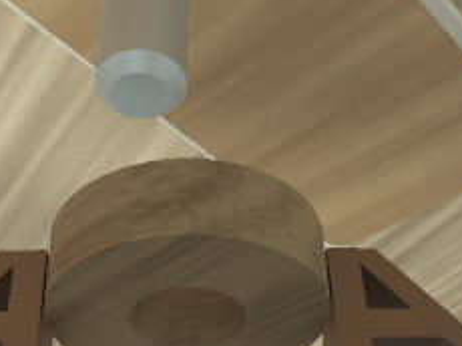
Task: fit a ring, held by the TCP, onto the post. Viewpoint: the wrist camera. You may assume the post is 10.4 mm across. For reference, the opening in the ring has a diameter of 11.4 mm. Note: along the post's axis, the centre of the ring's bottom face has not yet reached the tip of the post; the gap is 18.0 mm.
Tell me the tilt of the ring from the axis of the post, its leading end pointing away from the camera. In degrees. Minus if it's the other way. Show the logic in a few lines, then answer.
Leading end at x=187, y=245
10 mm back along its center line: x=187, y=330
If it were straight, that would be at x=184, y=328
The difference has a component of 1.3 px farther from the camera
At about 5.47 px/mm, that's 1.3 / 5.47 = 0.2 mm
Its back end leans asin(0.2 / 10) = 1° that way, so its leading end points closer to the camera
Final answer: -1
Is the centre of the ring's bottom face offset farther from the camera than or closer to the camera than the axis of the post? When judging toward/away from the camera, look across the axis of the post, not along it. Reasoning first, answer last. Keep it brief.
Leading end at x=187, y=245, post at x=140, y=96
Gap along the axis ≈ 18.0 mm
Pushed straight on, it lands at x=190, y=118
Its miss has a component of 19.0 px farther from the camera
Scale that way ≈ 6.48 px/mm
Offset = 19.0 / 6.48 = 2.9 mm
Final answer: Farther
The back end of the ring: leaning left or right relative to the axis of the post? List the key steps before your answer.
Leading end at x=187, y=245
10 mm back along its center line: x=187, y=330
If it were straight, that would be at x=184, y=328
The difference has a component of 3.0 px right
At about 10.37 px/mm, that's 3.0 / 10.37 = 0.3 mm
Its back end leans asin(0.3 / 10) = 2° that way, so its leading end points left
Final answer: Right
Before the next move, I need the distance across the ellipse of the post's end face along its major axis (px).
63
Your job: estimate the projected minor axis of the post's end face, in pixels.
46
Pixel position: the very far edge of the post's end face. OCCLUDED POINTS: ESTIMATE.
x=139, y=119
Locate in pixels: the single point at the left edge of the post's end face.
x=108, y=94
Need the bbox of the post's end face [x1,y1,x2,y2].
[108, 72, 171, 119]
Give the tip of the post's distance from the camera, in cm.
10.3 cm
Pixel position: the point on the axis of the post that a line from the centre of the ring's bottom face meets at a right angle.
x=131, y=225
